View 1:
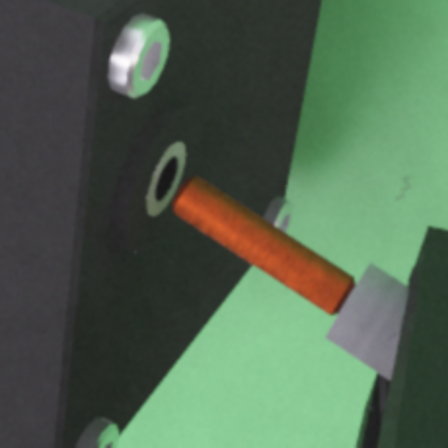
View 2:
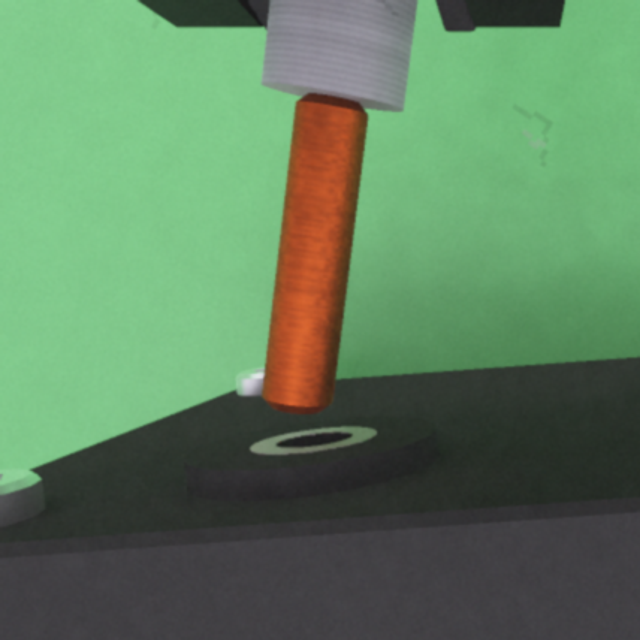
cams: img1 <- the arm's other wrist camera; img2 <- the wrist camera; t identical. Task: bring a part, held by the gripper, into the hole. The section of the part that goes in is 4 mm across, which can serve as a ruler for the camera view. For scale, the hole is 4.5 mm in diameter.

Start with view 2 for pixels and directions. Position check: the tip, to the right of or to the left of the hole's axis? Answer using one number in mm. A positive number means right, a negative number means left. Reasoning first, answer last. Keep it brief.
Tip at (296, 408), hole at (314, 440)
Gap along the axis ≈ 2.2 mm
Pushed straight in, it lands at (300, 445)
Its miss has a component of 14.5 px left
Scale that way ≈ 17.72 px/mm
Offset = 14.5 / 17.72 = 0.8 mm
Final answer: -0.8
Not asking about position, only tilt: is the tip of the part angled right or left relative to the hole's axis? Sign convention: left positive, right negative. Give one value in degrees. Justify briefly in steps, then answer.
Tip at (296, 408)
20 mm back along its center line: (338, 61)
If it were straight, that would be at (255, 58)
The difference has a component of 81.5 px right
At about 18.72 px/mm, that's 81.5 / 18.72 = 4.4 mm
Its tail end leans asin(4.4 / 20) = 13° that way, so its tip points left
Final answer: 13
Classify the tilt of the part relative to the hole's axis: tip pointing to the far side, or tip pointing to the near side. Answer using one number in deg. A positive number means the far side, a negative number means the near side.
5
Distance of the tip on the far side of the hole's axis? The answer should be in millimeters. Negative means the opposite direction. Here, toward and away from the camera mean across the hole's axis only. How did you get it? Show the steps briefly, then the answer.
View 2: tip at (296, 408), hole at (314, 440)
View 1: tip at (180, 191), hole at (166, 178)
Let g be the gap along the axis, d the offset away from view 2's camera, and s the offset to the right in view 2
s ≈ -0.8 mm
In view 2 it looks 2.0 mm out along the axis: 0.98 g + 0.17 d = 2.0
In view 1 it looks 0.6 mm across the axis (down is positive): -0.85 d + 0.53 s = 0.6
Solving: g = 2.2 mm, d = -1.2 mm
Final answer: -1.2
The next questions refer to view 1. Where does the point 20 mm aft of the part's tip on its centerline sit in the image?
(367, 312)
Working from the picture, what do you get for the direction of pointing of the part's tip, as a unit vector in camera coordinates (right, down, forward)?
[-0.84, -0.50, 0.21]
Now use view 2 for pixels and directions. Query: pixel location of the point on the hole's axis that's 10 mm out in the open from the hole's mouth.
(295, 274)
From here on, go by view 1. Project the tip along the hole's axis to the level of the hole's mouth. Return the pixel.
(159, 182)
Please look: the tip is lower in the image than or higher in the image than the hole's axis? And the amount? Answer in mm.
Lower, 0.6 mm
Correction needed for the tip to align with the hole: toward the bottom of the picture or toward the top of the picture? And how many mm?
Up, 0.6 mm
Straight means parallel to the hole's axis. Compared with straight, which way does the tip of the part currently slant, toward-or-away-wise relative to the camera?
Toward the camera
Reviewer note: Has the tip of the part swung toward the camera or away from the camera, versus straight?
The tip has swung 8° toward the camera.
